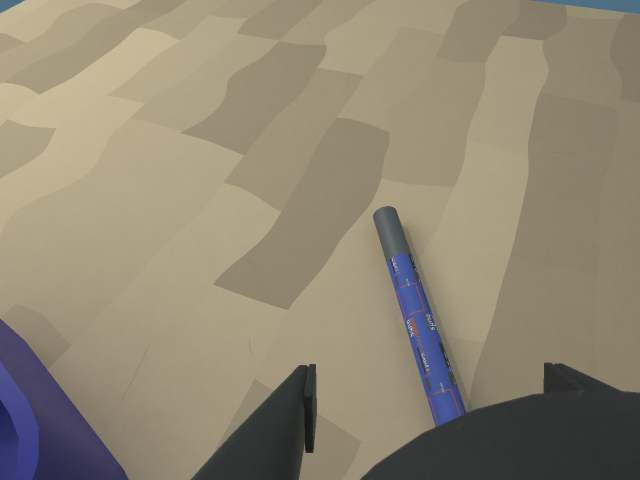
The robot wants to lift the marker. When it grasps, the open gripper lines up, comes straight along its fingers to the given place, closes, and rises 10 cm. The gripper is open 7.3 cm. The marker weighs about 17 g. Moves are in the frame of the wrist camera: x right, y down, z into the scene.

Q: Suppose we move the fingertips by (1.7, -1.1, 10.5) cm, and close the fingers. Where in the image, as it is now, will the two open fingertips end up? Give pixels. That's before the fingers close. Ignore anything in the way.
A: (347, 308) and (480, 306)

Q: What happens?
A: It's held firmly, and lifts cleanly.
